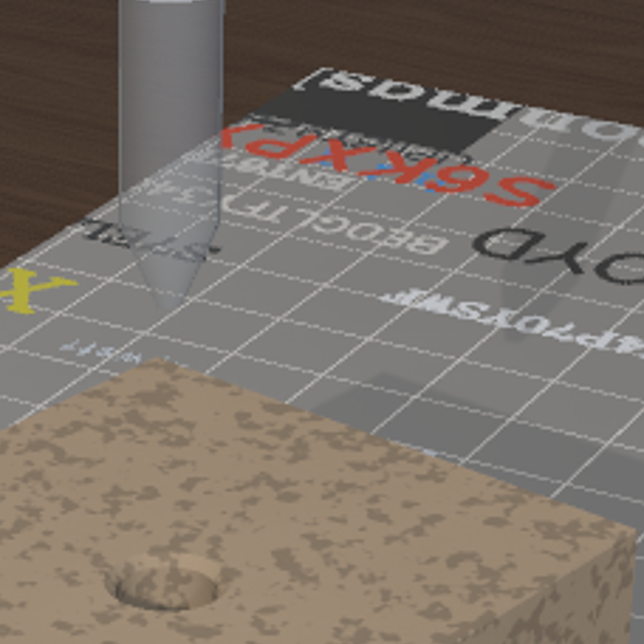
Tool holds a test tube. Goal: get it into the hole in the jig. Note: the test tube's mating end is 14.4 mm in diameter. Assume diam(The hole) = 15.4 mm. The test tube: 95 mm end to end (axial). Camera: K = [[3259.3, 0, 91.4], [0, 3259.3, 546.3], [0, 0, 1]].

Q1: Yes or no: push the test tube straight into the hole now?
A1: Yes. It's lined up and straight, so push it straight in.
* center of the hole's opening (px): x=166, y=581
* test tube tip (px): x=169, y=304
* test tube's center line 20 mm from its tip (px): x=169, y=171
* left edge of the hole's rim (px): x=115, y=580
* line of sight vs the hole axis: 62 deg
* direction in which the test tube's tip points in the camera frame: [0.01, 0.89, 0.46]
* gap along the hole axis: 44.3 mm
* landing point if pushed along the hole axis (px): x=167, y=580
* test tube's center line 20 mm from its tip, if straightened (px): x=169, y=171
